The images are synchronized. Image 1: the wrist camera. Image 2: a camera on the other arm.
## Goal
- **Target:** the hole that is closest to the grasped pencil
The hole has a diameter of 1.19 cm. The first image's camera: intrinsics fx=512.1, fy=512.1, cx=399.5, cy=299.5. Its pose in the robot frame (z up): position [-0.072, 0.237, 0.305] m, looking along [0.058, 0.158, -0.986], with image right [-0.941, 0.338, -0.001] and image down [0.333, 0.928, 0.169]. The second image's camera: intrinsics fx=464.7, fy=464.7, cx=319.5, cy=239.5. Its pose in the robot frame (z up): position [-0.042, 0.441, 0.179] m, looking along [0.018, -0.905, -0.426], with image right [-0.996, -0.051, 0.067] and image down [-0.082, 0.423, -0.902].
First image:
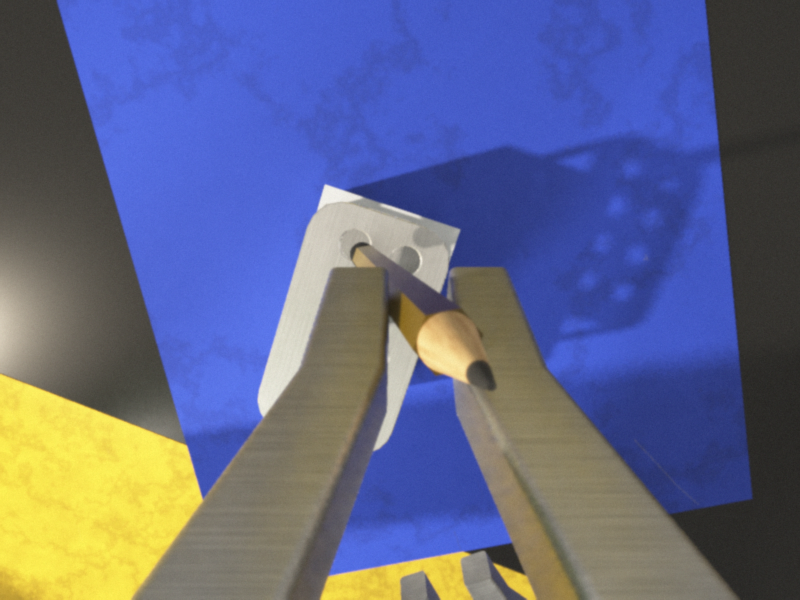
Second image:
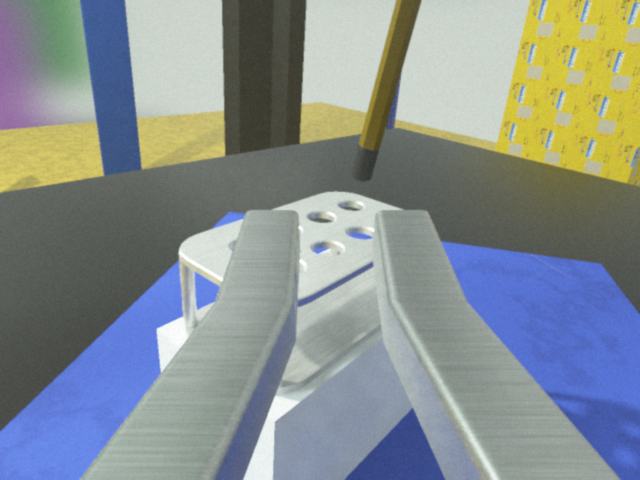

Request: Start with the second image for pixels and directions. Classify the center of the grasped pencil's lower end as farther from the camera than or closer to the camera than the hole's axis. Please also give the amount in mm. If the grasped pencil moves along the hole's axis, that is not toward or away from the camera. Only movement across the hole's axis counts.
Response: 3 mm closer
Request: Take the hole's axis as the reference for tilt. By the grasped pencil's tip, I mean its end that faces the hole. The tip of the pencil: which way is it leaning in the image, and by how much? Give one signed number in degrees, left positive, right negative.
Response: 9°
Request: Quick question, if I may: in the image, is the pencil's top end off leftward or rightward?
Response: It is off 9° rightward.
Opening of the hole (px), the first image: (355,244)
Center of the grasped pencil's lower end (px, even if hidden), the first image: (362,254)
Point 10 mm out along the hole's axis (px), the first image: (352,246)
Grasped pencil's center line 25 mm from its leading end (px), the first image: (368,260)
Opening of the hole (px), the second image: (351,205)
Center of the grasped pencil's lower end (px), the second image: (360,178)
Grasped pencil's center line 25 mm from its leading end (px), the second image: (375,122)
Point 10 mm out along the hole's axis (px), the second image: (353,184)
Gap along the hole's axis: 14 mm
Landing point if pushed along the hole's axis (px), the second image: (357,208)
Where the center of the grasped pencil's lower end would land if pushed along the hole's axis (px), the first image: (364,251)
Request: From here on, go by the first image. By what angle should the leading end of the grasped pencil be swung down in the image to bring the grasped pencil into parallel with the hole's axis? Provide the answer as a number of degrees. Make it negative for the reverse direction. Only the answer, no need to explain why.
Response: 0
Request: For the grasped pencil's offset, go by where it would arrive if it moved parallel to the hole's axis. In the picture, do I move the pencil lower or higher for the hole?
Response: Move it higher in the picture.
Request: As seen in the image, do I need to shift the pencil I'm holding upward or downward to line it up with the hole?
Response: upward
